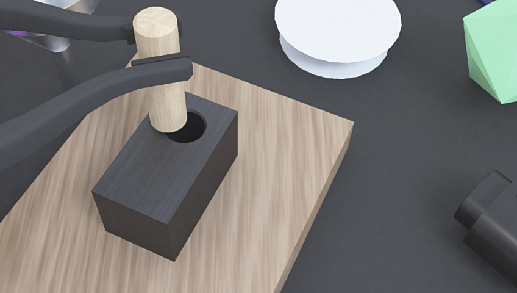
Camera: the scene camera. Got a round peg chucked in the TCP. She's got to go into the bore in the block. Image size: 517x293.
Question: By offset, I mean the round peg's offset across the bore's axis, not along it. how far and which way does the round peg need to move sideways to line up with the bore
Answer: 6 mm right

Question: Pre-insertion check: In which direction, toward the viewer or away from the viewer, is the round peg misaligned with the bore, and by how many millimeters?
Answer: Away from the viewer, 4 mm

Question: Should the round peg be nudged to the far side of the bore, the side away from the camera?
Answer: No

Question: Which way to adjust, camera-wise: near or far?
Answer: Near.
